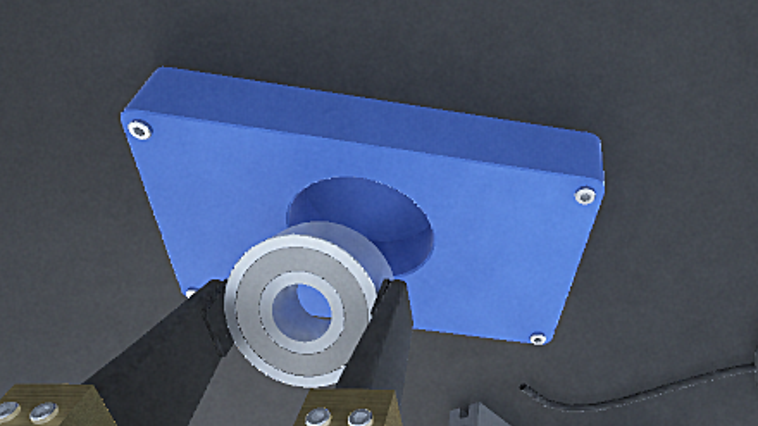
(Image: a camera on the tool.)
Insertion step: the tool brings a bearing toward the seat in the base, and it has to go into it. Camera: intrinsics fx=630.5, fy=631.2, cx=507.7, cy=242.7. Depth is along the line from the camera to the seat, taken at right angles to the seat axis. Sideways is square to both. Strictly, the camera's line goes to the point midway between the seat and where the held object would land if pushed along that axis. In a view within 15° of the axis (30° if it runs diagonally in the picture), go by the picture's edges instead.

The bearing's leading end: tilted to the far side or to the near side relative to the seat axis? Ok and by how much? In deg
far side, 31°
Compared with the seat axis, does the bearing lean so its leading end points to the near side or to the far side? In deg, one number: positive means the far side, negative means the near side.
+31
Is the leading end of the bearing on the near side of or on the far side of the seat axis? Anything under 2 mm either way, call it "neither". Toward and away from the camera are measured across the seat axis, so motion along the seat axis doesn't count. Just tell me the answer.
far side
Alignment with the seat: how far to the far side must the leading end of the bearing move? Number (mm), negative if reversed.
-10.6
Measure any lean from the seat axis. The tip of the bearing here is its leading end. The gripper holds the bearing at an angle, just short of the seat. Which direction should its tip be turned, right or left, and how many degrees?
Left, 13 degrees
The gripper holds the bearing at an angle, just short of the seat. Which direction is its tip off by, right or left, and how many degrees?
Right, 13 degrees
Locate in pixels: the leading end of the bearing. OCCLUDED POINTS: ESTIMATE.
[324, 293]
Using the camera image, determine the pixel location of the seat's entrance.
[361, 233]
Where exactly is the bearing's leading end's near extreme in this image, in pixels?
[354, 230]
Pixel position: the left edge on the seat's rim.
[289, 212]
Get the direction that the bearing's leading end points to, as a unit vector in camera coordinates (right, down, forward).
[0.07, -0.23, 0.97]
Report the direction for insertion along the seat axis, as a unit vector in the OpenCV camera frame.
[0.05, -0.72, 0.69]
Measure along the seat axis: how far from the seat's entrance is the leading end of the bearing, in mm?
18.2 mm
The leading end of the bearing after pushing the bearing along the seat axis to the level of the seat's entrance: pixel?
[338, 249]
